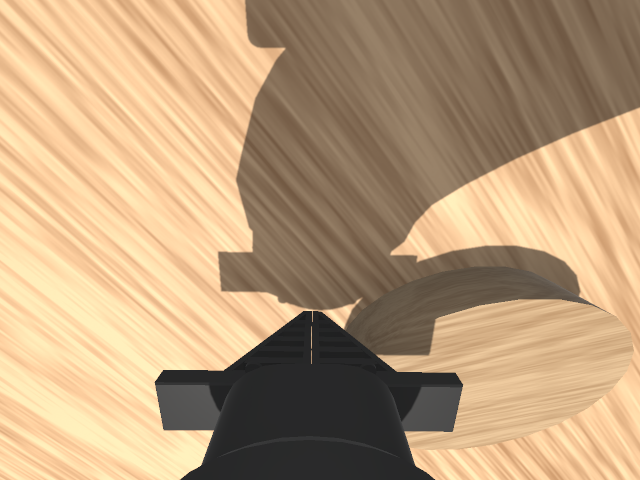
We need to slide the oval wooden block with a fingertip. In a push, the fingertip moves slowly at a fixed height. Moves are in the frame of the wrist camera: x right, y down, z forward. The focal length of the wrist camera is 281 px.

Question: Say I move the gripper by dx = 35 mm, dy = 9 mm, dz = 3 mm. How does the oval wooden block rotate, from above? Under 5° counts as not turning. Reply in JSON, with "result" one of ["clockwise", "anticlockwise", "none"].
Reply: {"result": "none"}

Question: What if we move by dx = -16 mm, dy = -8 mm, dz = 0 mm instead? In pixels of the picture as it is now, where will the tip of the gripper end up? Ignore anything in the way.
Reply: [278, 299]

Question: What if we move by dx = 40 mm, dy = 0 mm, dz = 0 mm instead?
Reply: [394, 317]

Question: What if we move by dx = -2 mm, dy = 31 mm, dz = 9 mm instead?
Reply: [309, 371]
